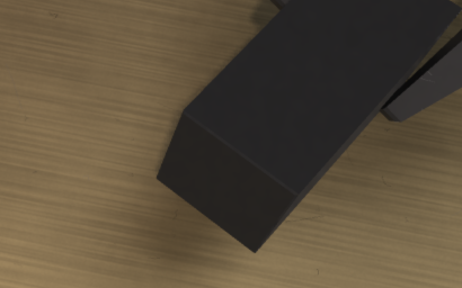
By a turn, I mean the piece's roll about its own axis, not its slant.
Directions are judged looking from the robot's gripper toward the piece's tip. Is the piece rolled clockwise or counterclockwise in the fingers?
clockwise
